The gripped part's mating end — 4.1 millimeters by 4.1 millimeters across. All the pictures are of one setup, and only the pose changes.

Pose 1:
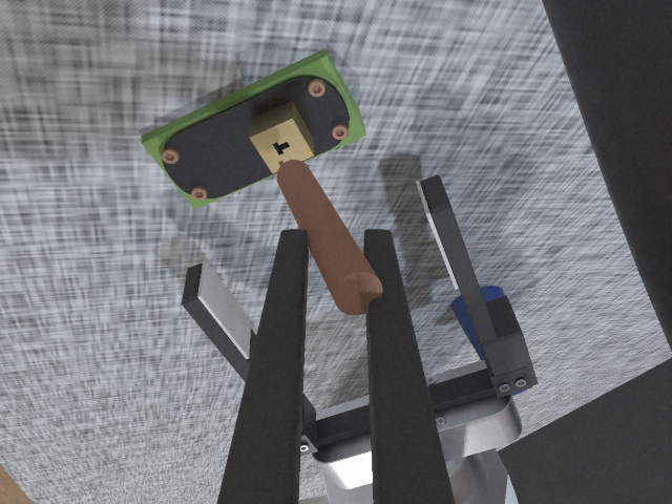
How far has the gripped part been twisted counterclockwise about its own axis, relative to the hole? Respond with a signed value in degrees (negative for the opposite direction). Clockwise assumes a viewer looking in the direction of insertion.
-1
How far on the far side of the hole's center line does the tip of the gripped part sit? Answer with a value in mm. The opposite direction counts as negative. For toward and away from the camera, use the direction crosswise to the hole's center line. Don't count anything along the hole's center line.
0.3
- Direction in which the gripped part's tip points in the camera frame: [-0.26, -0.47, 0.84]

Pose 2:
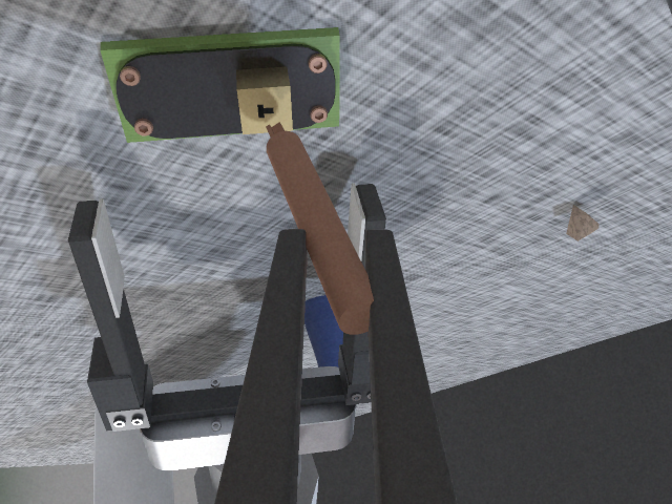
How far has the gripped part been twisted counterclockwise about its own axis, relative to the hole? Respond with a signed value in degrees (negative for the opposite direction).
27
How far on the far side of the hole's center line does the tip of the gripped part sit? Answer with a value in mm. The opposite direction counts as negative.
2.8
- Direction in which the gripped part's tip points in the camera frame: [-0.31, -0.67, 0.67]

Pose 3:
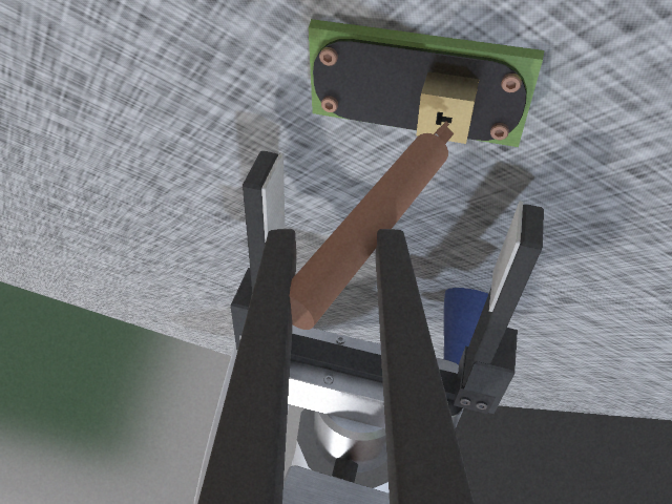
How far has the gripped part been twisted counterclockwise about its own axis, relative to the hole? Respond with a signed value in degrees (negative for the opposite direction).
-31
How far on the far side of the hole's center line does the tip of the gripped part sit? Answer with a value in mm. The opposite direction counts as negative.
-2.2
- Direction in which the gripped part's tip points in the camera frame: [0.54, -0.63, 0.55]

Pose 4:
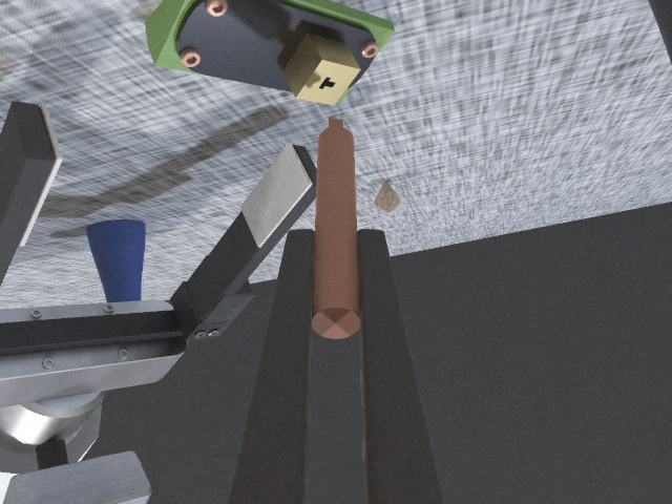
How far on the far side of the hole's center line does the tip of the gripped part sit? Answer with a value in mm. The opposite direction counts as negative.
2.0
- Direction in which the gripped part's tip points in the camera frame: [0.00, -0.71, 0.70]

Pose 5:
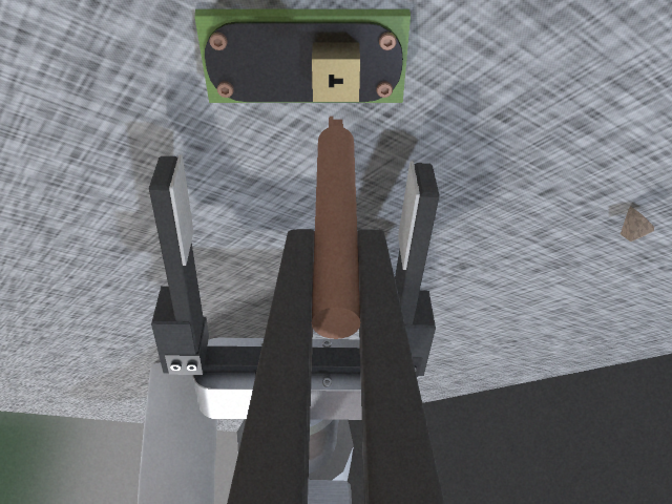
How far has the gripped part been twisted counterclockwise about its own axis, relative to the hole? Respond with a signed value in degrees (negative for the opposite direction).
0
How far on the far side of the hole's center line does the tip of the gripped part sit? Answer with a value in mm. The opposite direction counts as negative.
0.0
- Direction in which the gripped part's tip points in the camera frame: [0.00, -0.71, 0.70]

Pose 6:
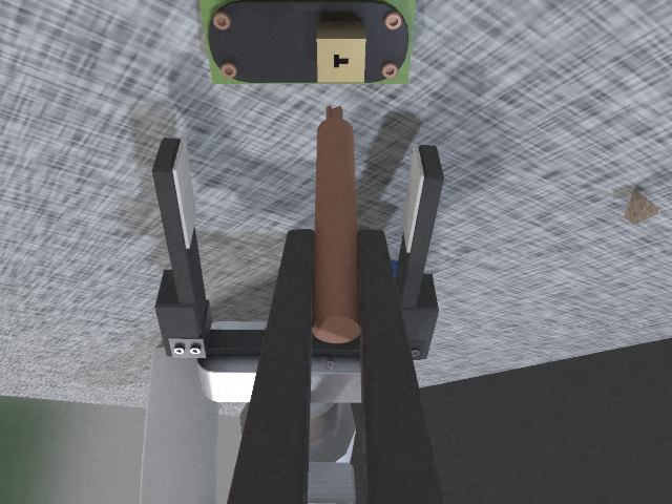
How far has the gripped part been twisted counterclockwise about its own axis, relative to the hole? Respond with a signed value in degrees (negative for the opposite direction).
21
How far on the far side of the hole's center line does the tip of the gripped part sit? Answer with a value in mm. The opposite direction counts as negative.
0.7
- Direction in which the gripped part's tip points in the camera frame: [0.00, -0.77, 0.64]

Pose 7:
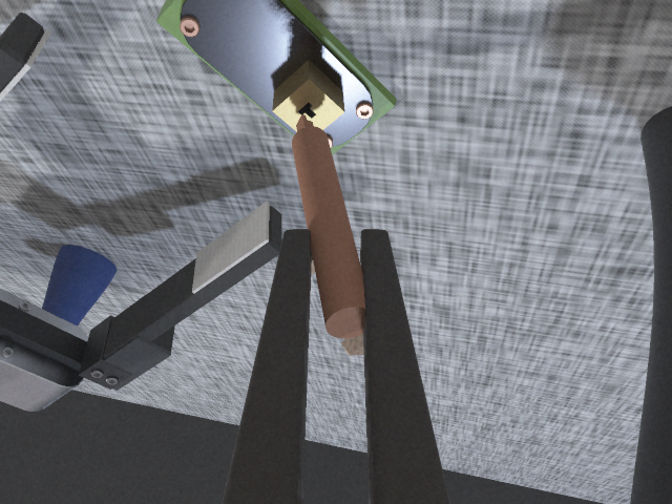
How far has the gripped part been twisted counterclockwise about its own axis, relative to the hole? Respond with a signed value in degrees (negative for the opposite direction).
20
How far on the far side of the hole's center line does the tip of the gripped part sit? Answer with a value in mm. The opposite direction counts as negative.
1.3
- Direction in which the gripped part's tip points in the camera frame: [-0.16, -0.71, 0.69]

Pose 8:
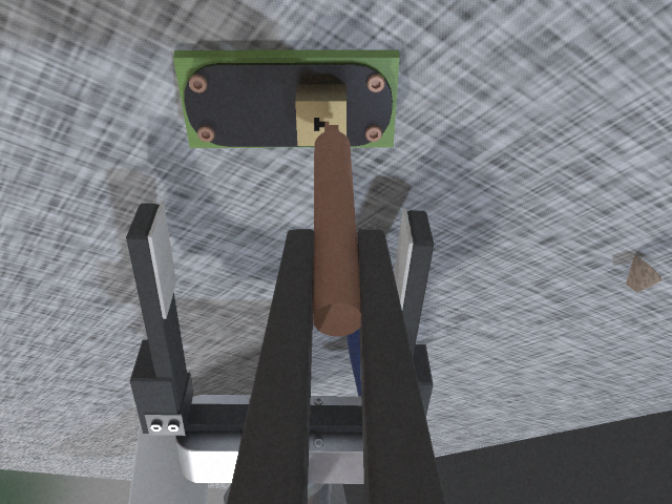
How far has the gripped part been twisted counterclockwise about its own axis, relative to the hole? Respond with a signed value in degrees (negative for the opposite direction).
-4
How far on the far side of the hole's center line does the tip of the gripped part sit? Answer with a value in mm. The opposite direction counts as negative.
-1.6
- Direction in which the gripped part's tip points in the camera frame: [-0.02, -0.68, 0.73]
